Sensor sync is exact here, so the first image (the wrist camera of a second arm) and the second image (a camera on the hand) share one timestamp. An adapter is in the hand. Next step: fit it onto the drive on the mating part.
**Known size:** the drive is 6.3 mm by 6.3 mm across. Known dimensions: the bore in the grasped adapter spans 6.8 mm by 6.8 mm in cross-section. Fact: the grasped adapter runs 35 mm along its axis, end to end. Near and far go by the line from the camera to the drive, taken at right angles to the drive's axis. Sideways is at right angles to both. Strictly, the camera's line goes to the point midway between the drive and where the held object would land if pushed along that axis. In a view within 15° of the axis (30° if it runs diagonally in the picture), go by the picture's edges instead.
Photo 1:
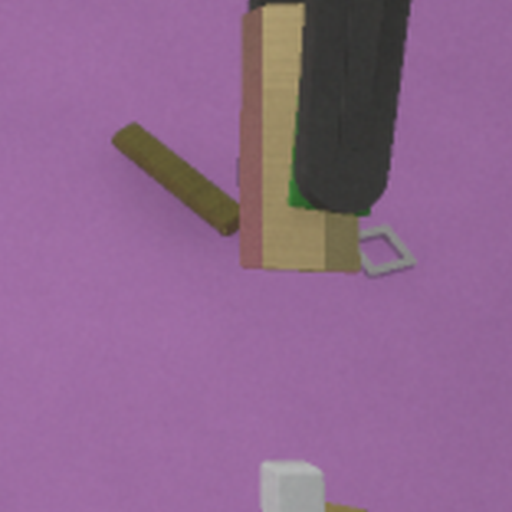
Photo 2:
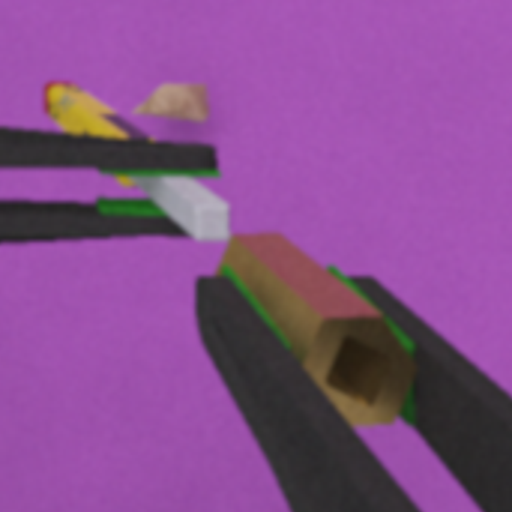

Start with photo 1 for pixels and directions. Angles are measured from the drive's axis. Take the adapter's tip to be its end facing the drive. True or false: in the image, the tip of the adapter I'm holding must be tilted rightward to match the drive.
True
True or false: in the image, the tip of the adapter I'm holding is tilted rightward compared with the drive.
False
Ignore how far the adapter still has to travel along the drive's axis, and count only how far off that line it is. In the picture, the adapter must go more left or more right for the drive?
More left
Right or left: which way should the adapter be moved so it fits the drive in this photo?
left
